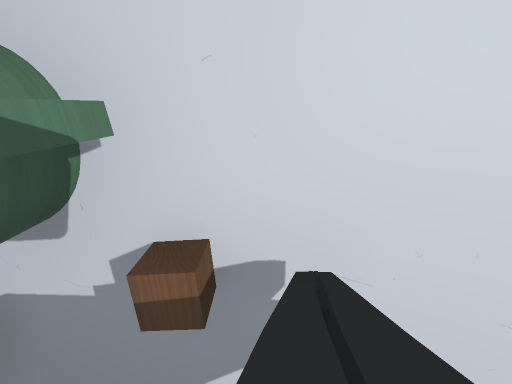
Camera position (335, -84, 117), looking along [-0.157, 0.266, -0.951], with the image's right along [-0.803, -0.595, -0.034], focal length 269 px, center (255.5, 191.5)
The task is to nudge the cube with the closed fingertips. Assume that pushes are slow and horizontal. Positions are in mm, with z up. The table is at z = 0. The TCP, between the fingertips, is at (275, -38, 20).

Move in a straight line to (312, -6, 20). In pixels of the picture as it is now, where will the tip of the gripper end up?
(197, 289)

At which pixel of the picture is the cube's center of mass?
(177, 282)

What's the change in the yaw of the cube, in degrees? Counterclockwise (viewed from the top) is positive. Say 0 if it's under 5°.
0
